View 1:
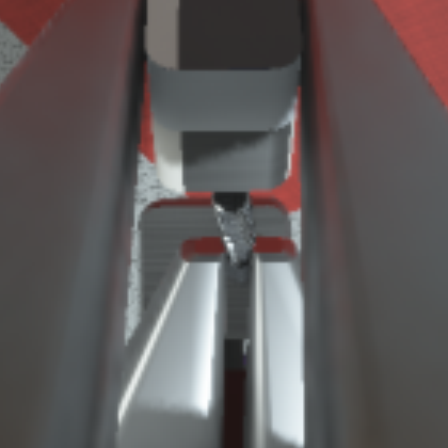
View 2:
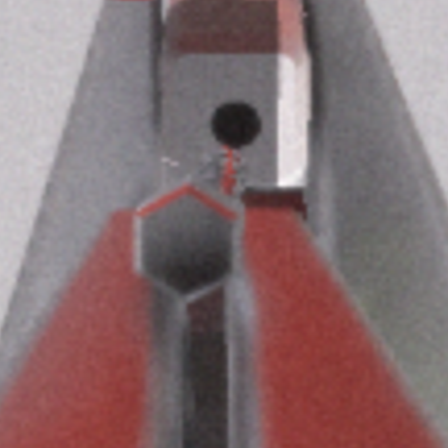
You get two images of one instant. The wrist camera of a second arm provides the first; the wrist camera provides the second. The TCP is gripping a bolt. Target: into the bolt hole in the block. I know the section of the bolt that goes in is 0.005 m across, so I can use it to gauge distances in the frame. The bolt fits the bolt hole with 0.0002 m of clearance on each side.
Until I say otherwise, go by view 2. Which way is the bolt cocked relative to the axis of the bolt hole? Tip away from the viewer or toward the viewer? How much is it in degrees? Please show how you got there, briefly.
If it were straight, the bolt would be seen about 26° from end-on
It's seen about 10° from end-on
Its tail end leans 26 - 10 = 16° toward the viewer, so its tip points away from the viewer
=> 16 degrees away

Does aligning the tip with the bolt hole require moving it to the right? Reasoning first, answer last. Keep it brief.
Tip at (224, 171), bolt hole at (235, 124)
Gap along the axis ≈ 9.8 mm
Pushed straight in, it lands at (224, 129)
Its miss has a component of 10.9 px to the left
Scale that way ≈ 9.59 px/mm
Offset = 10.9 / 9.59 = 1.1 mm
=> Yes
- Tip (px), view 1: (230, 194)
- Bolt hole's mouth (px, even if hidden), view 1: (221, 143)
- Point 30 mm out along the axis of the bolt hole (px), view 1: (221, 273)
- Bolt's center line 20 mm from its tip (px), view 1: (238, 236)
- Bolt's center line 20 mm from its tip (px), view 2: (204, 210)
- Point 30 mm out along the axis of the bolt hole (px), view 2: (235, 271)
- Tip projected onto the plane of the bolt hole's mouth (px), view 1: (231, 147)
